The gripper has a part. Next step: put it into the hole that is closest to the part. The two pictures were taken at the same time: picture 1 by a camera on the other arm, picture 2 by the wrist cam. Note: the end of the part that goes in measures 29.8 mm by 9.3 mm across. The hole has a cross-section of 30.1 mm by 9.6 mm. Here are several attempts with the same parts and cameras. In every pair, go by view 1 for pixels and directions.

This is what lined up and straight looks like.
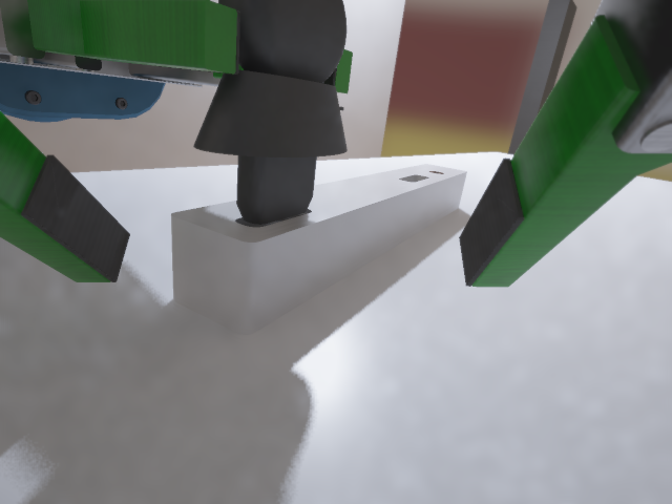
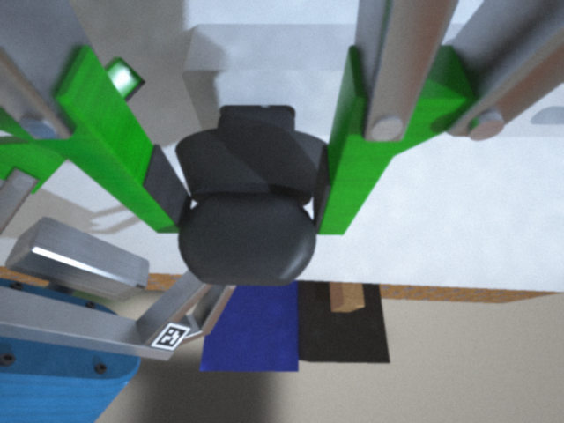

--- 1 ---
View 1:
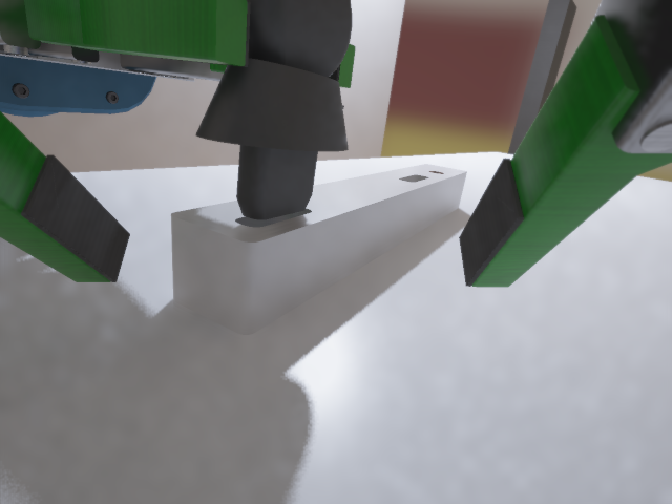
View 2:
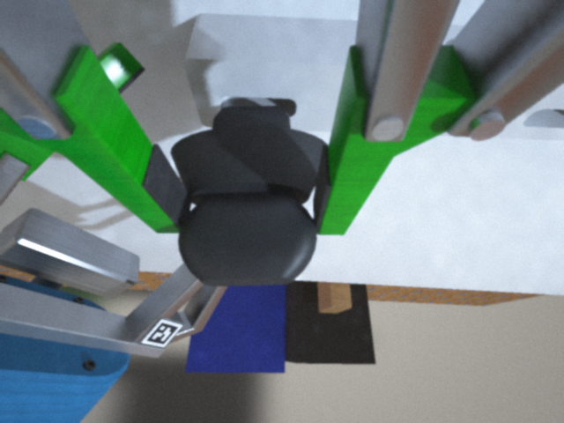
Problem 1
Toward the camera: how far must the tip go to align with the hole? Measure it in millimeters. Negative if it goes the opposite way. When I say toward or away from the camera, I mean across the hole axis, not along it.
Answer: -2.9
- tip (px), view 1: (275, 211)

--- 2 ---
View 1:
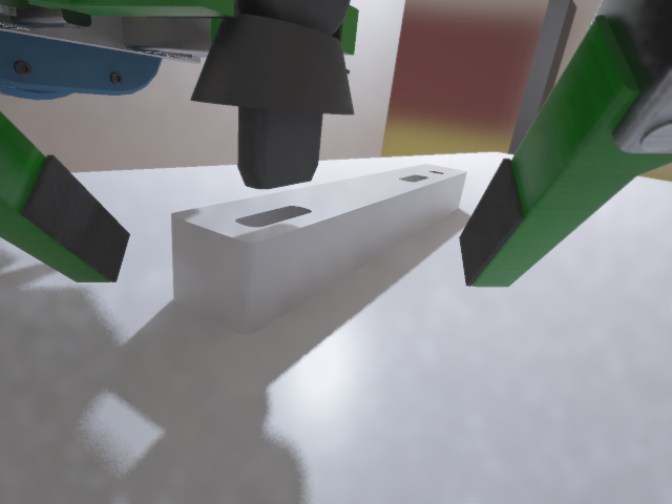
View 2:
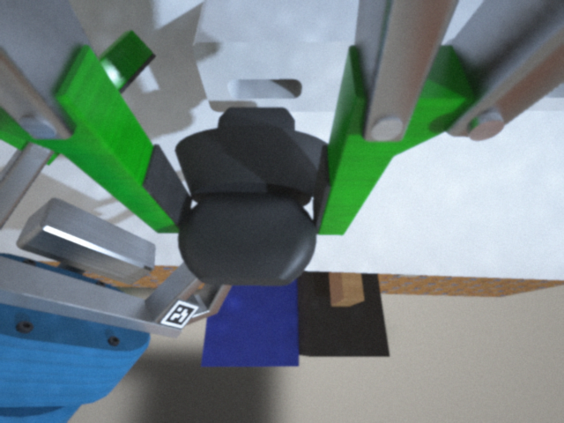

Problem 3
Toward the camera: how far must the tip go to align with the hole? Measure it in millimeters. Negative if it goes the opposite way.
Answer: -3.8
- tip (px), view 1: (280, 182)

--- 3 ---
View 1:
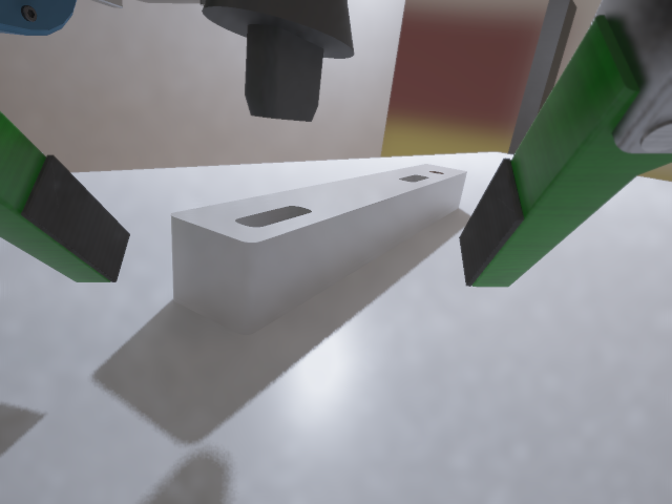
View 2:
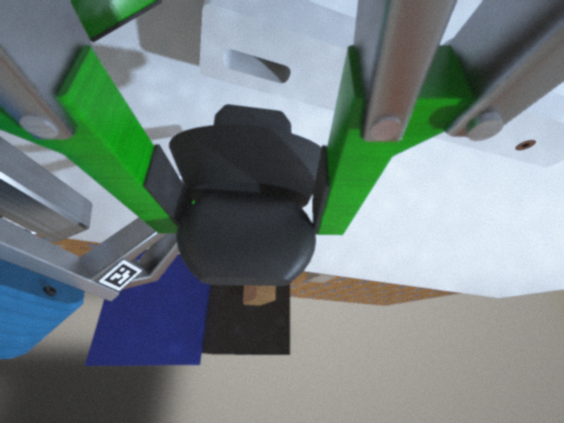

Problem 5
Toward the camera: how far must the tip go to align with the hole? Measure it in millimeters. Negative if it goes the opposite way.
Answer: -0.1
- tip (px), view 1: (283, 119)

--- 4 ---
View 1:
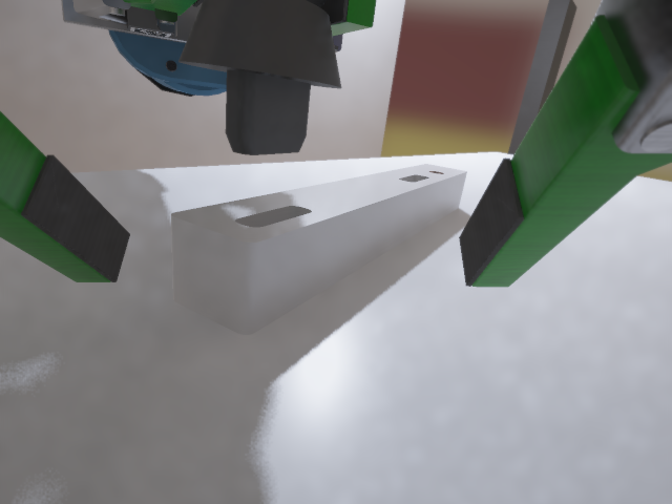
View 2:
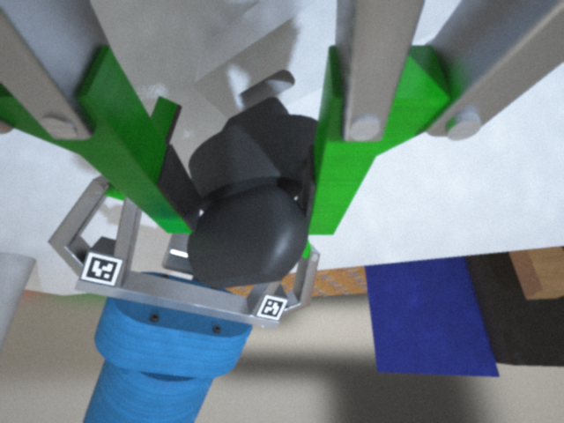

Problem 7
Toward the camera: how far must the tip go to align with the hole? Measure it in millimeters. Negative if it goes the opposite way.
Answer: 3.3
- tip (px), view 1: (268, 151)
